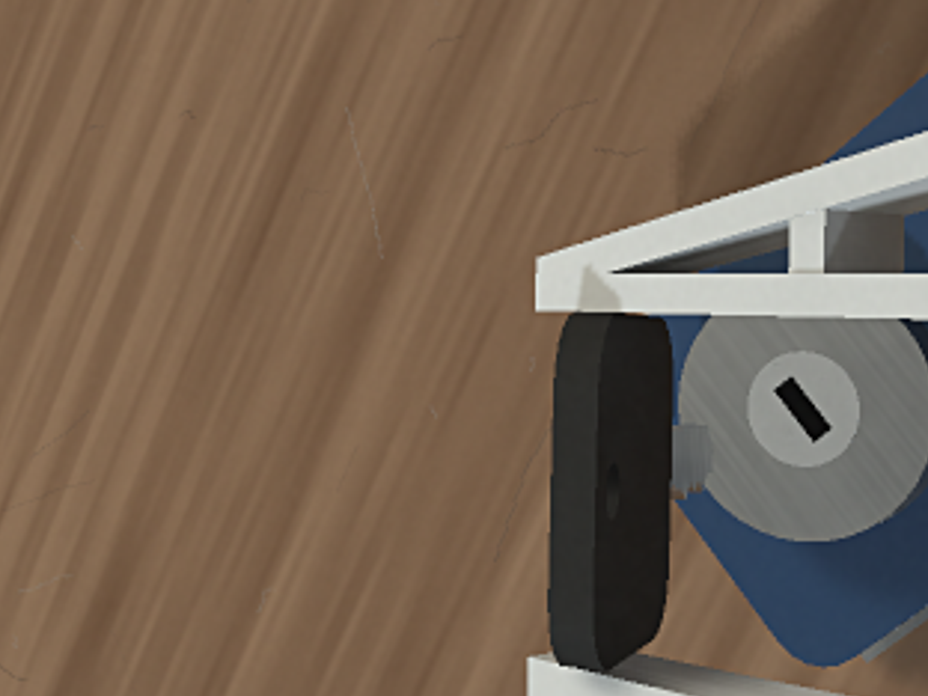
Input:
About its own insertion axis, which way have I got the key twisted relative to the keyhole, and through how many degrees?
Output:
Clockwise, through 40 degrees.
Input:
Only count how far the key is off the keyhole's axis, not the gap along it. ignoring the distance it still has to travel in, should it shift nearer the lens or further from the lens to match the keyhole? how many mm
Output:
further from the lens, 0.9 mm
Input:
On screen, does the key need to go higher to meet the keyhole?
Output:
Yes
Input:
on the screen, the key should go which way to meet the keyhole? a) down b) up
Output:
b
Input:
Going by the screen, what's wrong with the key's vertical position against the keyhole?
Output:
It's low
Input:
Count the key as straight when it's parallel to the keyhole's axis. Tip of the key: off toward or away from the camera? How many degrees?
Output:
Away, 10°
